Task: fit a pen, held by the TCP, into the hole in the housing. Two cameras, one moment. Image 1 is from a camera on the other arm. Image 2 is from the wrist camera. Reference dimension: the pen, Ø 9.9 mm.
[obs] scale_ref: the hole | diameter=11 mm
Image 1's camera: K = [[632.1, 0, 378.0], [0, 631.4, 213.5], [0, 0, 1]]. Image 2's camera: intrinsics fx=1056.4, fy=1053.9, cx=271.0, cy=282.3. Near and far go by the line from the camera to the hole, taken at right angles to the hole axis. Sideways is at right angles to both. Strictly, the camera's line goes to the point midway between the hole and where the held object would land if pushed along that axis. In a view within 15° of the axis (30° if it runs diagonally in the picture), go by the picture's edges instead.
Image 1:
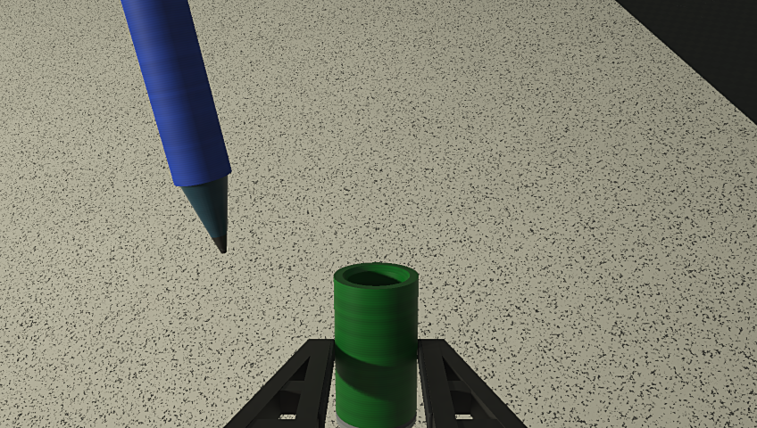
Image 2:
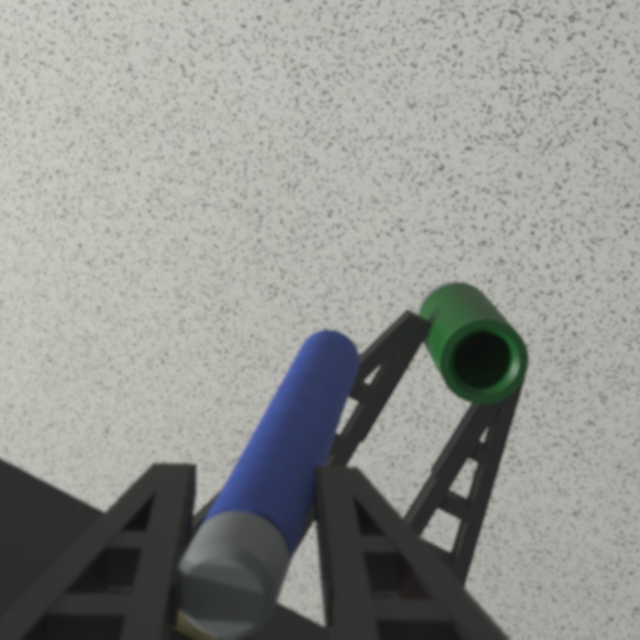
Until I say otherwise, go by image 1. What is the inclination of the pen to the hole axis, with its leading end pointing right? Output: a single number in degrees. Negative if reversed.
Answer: 11
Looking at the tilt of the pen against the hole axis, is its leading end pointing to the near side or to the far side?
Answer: Far side
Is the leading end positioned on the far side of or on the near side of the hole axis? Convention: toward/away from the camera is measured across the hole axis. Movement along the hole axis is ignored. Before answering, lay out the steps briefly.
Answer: Image 1: leading end at [224, 252], hole at [376, 274]
Image 2: leading end at [339, 335], hole at [484, 362]
Let g be the gap along the axis, d the offset away from image 1's camera, and s the offset to the right in image 1
s ≈ -27.8 mm
In image 1 it looks 4.0 mm out along the axis: 0.95 g + 0.31 d + 0.04 s = 4.0
In image 2 it looks -18.0 mm across the axis (right is positive): 0.83 d + 0.55 s = -18.0
Solving: g = 6.4 mm, d = -3.3 mm
Answer: Near side
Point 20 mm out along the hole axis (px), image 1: [376, 171]
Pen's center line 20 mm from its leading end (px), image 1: [194, 144]
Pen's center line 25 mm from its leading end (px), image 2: [319, 379]
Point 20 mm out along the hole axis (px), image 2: [510, 399]
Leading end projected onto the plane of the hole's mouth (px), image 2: [337, 325]
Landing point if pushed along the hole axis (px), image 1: [225, 286]
